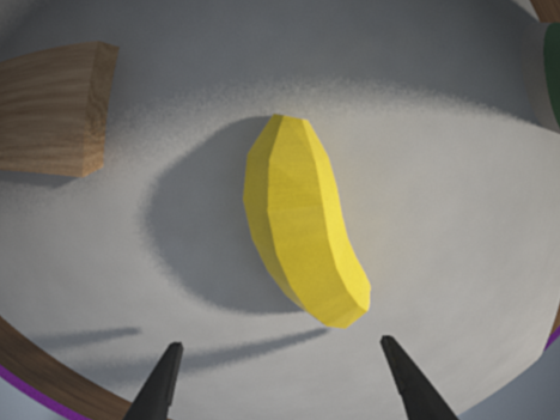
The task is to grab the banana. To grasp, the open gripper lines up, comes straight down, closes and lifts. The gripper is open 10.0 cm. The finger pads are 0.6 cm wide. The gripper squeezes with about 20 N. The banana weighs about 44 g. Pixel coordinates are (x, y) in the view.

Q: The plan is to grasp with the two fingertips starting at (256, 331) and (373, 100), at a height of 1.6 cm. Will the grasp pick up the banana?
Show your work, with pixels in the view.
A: Way in: clear.
The fingers overlap it by 1.1 cm from their tips.
They meet a corner or a slope.
That's too steep for friction to hold.
Answer: No
